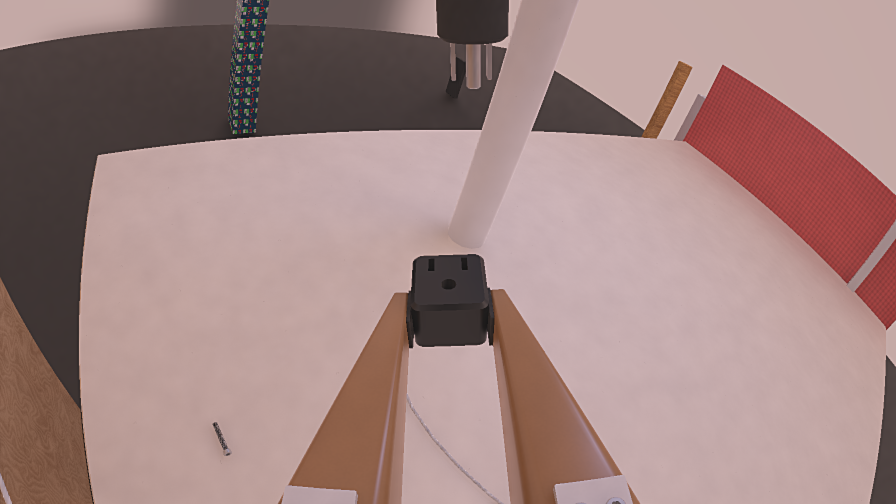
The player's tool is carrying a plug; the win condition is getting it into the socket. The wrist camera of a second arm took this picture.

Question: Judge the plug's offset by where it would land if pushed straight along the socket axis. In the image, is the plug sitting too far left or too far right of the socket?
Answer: Right
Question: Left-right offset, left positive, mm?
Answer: -9.7 mm
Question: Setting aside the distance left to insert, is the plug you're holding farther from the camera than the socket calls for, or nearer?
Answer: Farther
